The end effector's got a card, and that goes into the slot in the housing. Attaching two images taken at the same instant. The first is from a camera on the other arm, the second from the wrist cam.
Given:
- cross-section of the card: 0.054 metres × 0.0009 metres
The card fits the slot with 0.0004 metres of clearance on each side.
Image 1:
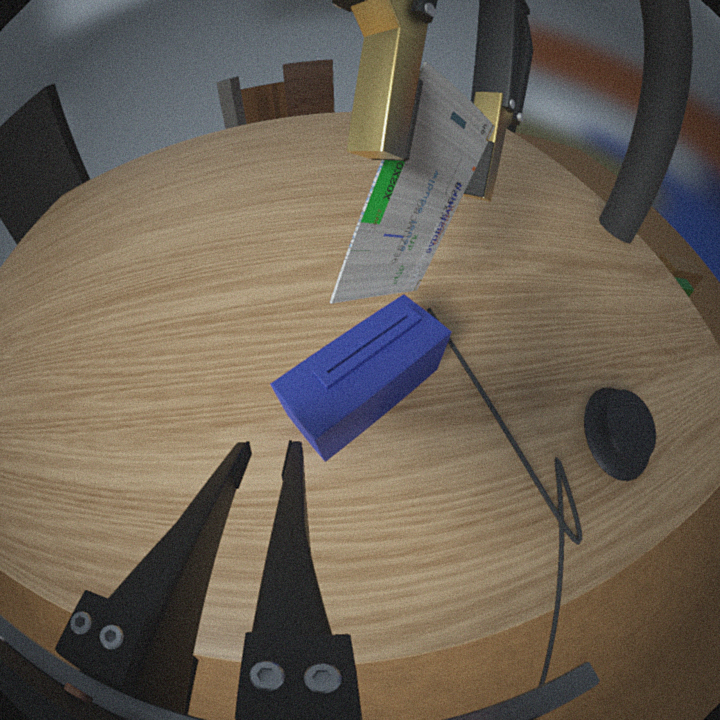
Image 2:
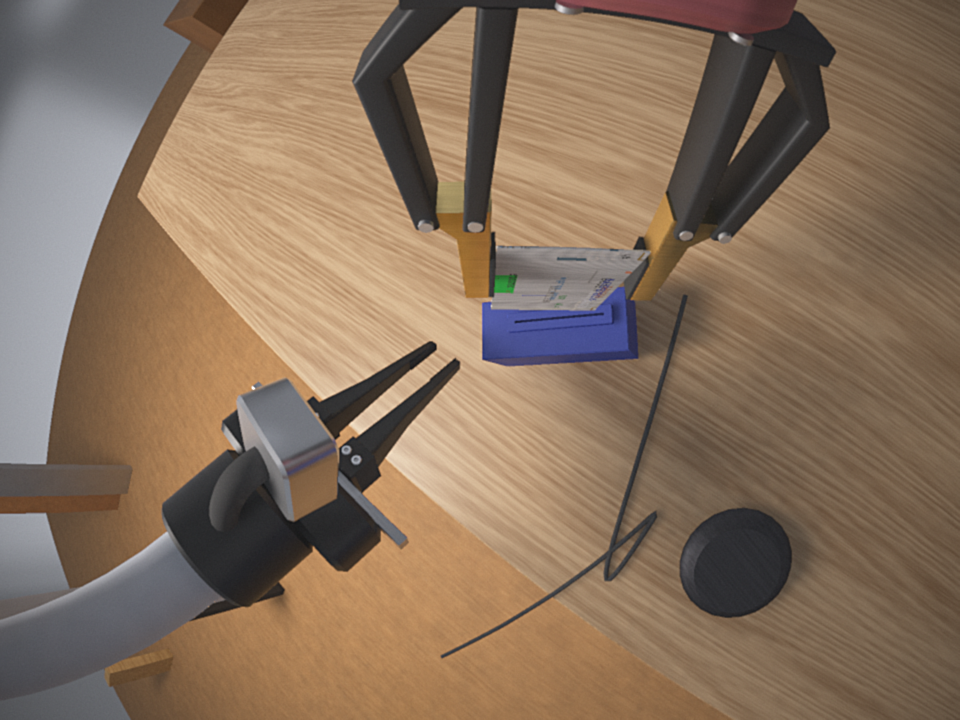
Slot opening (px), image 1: (370, 341)
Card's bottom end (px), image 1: (379, 295)
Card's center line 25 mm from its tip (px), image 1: (403, 241)
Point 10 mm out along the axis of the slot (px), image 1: (371, 329)
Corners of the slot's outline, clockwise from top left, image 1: (327, 370), (407, 314), (409, 316), (329, 372)
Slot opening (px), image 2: (557, 317)
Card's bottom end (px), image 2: (543, 309)
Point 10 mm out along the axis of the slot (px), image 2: (552, 314)
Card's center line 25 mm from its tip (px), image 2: (550, 296)
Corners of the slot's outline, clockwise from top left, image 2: (515, 320), (602, 312), (602, 315), (515, 323)
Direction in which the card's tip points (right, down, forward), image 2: [0.00, 0.14, 0.99]
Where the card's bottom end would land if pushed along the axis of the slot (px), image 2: (561, 321)
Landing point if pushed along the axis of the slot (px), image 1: (377, 342)

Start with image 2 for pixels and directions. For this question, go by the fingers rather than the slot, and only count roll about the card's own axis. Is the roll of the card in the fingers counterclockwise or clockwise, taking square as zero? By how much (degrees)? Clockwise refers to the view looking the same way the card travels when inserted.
0 degrees

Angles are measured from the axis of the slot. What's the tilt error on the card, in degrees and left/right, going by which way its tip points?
26° left

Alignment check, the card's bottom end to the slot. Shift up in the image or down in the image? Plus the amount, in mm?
2.2 mm up

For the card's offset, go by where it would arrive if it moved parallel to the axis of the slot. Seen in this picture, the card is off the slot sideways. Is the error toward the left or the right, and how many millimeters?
Toward the right, 2.2 mm

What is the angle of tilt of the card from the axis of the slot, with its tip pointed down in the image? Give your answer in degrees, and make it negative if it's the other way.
0
